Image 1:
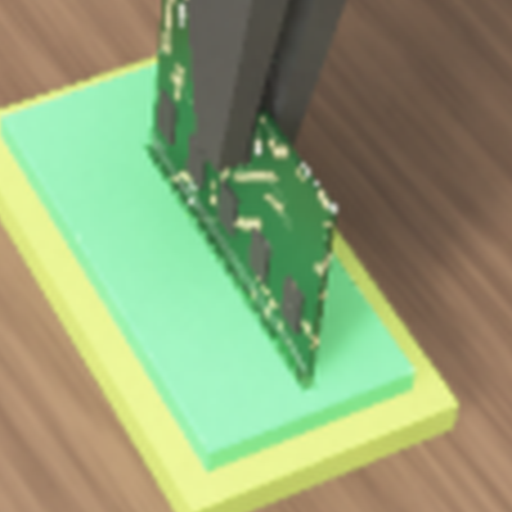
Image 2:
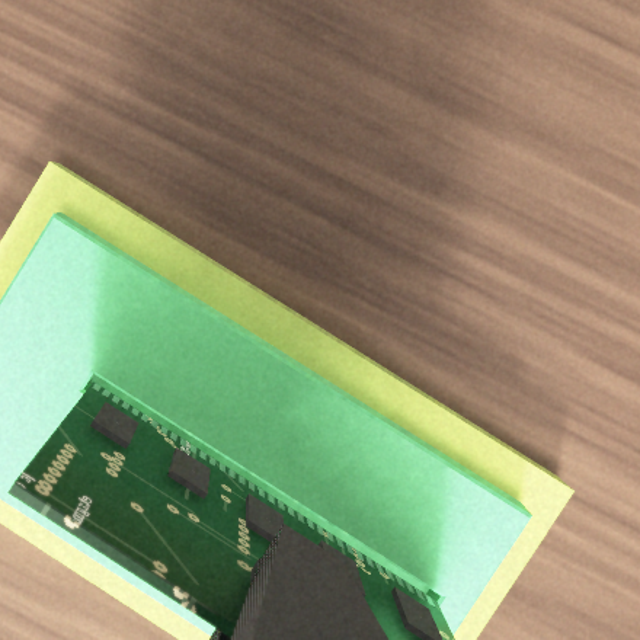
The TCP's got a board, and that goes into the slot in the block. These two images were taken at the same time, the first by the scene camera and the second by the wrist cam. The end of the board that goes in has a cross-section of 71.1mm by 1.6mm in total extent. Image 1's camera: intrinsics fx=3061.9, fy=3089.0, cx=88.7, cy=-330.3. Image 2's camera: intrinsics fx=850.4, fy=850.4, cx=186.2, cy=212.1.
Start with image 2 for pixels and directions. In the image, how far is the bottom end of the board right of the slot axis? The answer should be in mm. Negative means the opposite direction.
0.1
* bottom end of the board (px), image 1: (229, 256)
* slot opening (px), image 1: (227, 260)
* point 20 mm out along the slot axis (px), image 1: (234, 198)
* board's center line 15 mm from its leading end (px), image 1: (234, 210)
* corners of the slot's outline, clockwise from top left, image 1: (143, 145), (157, 140), (318, 383), (303, 389)
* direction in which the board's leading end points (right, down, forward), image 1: [-0.04, 0.77, 0.64]
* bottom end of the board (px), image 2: (261, 493)
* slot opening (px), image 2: (260, 492)
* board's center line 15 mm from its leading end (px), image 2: (263, 526)
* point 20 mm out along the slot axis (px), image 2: (262, 537)
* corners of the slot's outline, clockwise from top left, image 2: (92, 373), (441, 597), (431, 613), (82, 389)
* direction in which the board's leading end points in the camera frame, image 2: [0.07, -0.02, 1.00]
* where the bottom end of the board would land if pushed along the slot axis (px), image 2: (260, 491)
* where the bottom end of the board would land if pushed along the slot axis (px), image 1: (228, 259)
